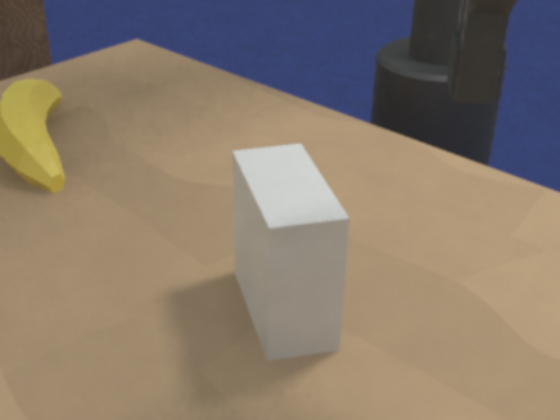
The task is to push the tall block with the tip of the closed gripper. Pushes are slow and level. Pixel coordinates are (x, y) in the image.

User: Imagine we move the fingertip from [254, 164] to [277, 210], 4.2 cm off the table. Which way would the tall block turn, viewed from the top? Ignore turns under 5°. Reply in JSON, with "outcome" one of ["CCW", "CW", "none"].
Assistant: {"outcome": "none"}
